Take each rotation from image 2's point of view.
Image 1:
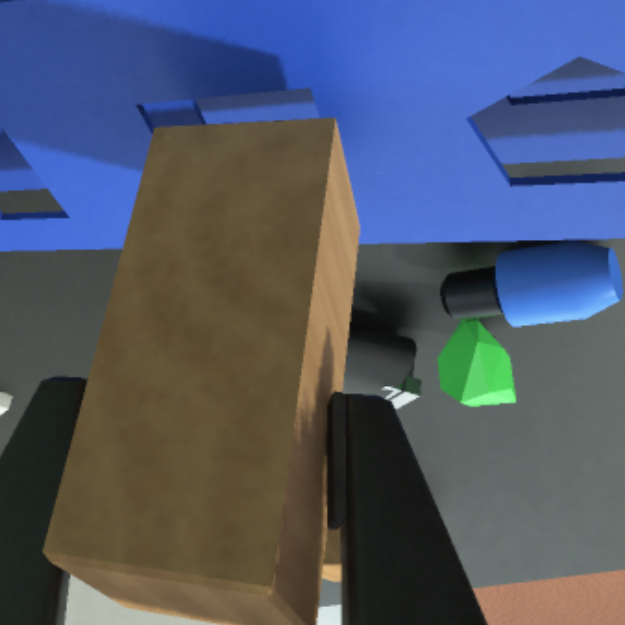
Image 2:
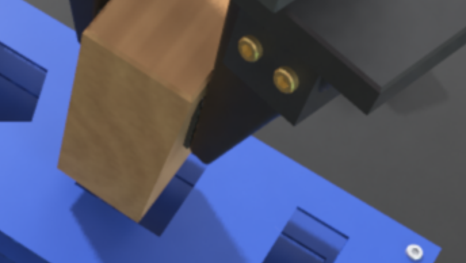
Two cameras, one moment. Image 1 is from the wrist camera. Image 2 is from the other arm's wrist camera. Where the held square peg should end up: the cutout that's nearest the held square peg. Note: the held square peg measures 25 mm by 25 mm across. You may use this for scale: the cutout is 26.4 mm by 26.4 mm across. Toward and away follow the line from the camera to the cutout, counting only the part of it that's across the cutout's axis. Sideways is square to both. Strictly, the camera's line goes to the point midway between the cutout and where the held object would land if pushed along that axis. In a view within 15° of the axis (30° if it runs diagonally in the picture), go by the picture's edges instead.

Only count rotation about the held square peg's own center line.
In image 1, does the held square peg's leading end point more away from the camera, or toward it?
Away
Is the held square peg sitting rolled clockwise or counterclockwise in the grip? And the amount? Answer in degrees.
Counterclockwise, 15.9°
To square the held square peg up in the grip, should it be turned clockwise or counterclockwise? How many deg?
Clockwise, 15.9°
